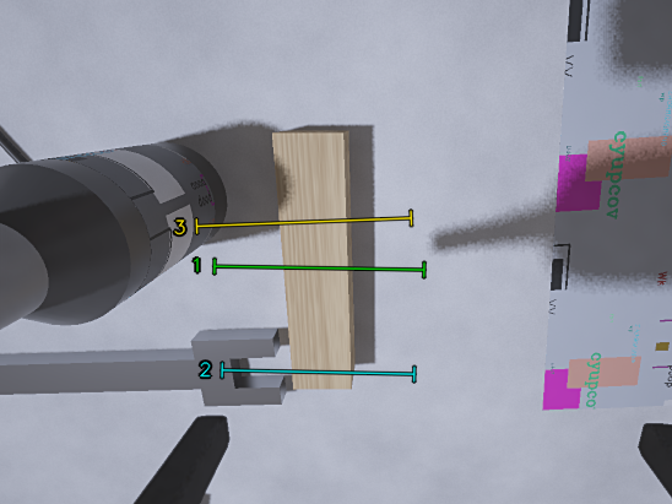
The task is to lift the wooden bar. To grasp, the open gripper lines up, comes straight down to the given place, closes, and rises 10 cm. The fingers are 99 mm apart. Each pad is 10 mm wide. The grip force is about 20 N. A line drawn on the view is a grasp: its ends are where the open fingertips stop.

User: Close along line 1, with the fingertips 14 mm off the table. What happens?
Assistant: It's held firmly, and lifts cleanly.
